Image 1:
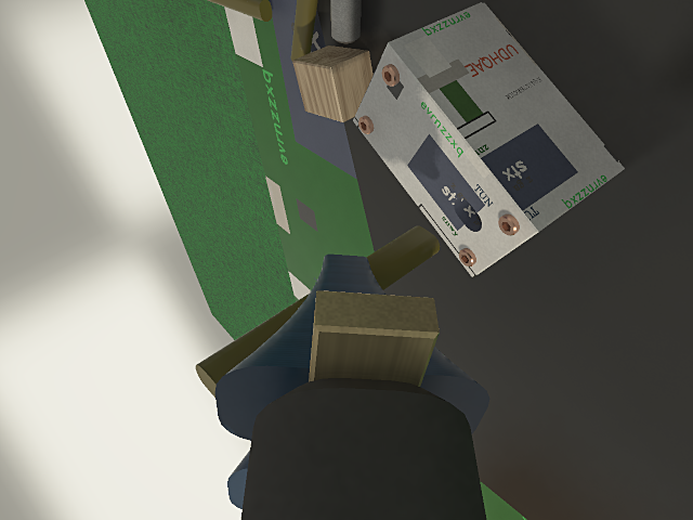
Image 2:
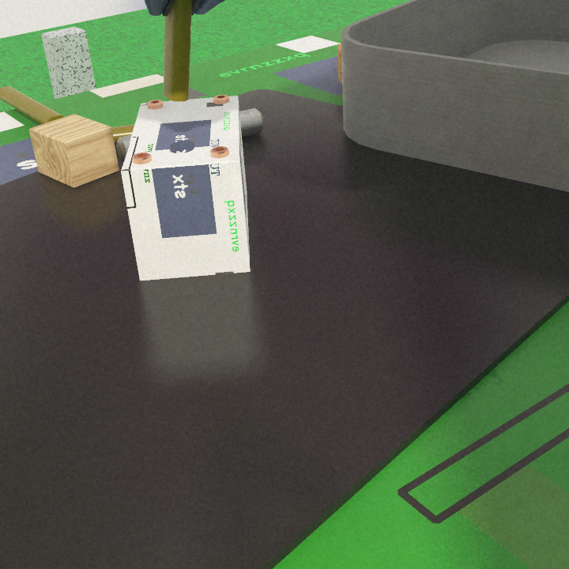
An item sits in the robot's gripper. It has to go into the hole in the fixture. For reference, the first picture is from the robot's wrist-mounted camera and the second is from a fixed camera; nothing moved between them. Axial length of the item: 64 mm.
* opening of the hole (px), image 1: [467, 215]
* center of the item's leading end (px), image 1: [425, 239]
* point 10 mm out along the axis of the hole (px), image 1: [440, 232]
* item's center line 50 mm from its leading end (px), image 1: [268, 344]
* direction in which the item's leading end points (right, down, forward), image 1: [0.71, -0.44, 0.55]
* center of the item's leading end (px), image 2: [175, 96]
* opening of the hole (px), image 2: [182, 146]
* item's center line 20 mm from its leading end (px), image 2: [177, 24]
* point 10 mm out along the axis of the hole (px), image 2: [177, 113]
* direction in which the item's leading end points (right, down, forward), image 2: [-0.10, 0.85, 0.52]
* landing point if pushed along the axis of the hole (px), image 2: [182, 146]
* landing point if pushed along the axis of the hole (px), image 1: [466, 213]

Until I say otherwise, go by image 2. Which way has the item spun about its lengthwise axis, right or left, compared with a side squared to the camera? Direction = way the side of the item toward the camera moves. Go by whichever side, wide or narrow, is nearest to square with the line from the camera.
right

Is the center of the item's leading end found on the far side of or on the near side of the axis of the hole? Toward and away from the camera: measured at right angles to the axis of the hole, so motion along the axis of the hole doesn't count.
far side

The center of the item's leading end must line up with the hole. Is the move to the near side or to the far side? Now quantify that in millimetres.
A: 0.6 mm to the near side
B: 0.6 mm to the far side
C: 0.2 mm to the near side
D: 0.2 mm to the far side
A

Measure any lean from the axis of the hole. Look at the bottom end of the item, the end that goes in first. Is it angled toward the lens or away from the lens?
away

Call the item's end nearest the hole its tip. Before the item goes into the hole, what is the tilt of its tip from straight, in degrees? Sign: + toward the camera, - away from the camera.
-2°

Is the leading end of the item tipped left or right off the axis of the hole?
left

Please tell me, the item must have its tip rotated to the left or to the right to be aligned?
To the right.

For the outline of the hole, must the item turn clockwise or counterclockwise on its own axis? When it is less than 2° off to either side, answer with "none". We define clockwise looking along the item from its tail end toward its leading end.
clockwise

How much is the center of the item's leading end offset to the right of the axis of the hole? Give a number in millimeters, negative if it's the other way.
0.1

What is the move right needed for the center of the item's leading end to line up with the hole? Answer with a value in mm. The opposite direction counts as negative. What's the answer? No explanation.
-0.1

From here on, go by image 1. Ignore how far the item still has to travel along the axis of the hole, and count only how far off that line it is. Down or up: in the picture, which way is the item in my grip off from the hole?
up

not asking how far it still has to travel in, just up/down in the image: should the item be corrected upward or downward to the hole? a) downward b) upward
a
